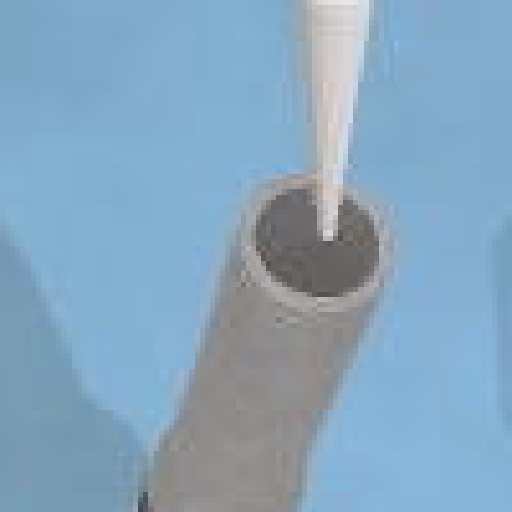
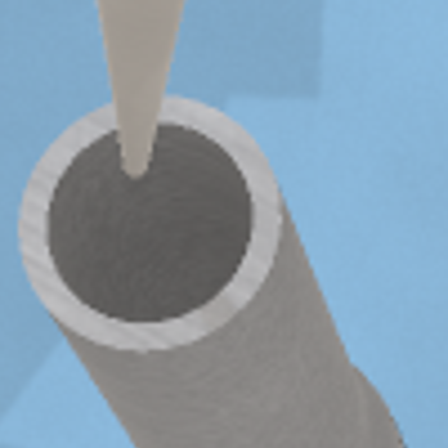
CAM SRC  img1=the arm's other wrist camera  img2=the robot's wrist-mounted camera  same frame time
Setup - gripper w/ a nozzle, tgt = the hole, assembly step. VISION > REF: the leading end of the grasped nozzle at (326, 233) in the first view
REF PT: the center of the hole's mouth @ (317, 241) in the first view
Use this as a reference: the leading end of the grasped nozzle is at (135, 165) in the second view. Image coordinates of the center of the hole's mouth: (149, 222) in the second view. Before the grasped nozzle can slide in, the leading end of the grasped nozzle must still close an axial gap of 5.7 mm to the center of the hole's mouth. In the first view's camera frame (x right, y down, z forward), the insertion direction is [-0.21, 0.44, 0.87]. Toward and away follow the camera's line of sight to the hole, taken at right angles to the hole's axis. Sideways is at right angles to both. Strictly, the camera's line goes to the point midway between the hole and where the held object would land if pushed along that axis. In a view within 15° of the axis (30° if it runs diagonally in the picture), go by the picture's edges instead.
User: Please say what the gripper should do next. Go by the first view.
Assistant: Tilt the nozzle's back end 10° to the right and 4° further from the camera, pivoting on its tip. Then slide it straight in.
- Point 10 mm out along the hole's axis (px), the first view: (333, 197)
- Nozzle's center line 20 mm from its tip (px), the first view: (329, 140)
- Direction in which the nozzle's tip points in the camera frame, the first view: [-0.03, 0.44, 0.90]
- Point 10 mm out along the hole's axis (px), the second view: (125, 176)
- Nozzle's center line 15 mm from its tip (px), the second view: (138, 86)
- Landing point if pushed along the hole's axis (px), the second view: (149, 191)
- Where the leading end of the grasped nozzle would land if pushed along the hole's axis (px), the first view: (317, 258)
